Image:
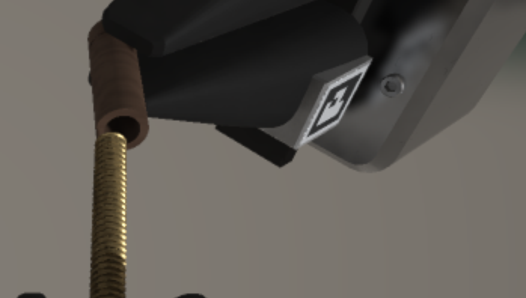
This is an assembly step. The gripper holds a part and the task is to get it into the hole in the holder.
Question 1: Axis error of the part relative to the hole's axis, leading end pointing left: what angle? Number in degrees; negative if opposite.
-5
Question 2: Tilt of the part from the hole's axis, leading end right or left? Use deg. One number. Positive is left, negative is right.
-5
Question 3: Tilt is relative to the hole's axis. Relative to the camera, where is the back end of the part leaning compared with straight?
Away from the camera
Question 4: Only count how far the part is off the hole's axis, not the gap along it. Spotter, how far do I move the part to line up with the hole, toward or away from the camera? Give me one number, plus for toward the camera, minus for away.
-0.8 mm
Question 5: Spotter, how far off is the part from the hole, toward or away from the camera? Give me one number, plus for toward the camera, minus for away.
+0.8 mm
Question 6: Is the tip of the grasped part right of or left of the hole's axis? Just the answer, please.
left
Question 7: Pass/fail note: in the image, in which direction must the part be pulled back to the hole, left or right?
Right
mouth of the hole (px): (122, 130)
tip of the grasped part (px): (110, 142)
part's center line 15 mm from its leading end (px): (109, 216)
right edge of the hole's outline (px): (140, 127)
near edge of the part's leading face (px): (109, 131)
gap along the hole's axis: 3.6 mm
